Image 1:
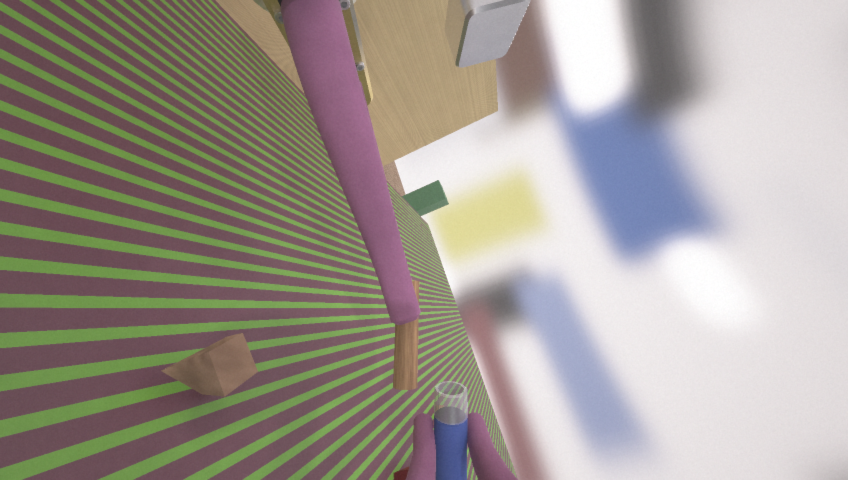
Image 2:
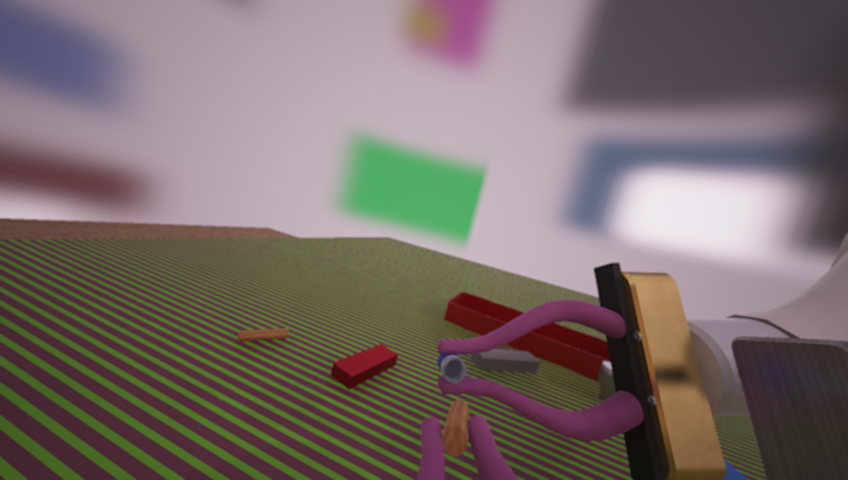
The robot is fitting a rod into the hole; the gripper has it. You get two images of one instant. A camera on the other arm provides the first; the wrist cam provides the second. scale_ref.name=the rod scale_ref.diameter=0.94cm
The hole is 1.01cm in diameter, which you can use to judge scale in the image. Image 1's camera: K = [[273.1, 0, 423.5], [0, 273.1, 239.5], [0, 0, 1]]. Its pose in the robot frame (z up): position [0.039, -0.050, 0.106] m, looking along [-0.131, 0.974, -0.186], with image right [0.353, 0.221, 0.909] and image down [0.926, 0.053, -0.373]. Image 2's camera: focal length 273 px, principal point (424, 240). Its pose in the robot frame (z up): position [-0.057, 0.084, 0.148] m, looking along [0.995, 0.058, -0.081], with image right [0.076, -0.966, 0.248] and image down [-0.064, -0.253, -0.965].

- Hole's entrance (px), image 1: (451, 388)
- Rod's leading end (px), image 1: (405, 386)
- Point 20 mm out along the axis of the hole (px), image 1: (451, 336)
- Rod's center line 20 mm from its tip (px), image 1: (406, 331)
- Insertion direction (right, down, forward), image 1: [-0.02, 1.00, -0.05]
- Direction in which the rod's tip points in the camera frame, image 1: [-0.01, 0.97, -0.24]
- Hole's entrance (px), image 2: (454, 370)
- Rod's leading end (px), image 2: (459, 410)
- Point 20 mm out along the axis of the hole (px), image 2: (460, 376)
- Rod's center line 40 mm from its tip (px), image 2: (454, 440)
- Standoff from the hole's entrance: 1.5 mm
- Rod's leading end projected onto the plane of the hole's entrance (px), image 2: (459, 409)
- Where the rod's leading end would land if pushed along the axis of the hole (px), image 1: (405, 390)

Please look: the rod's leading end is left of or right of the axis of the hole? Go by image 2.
Right

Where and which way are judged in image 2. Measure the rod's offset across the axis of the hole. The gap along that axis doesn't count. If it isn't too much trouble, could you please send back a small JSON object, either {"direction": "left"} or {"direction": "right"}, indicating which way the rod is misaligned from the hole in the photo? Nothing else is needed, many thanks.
{"direction": "right"}

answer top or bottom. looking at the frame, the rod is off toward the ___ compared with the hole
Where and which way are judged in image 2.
bottom

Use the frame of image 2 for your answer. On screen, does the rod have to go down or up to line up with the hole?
Up

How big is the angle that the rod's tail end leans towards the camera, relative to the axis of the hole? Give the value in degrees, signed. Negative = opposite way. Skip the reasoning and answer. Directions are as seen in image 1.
-11

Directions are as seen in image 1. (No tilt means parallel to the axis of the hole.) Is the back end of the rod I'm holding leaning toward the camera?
No.
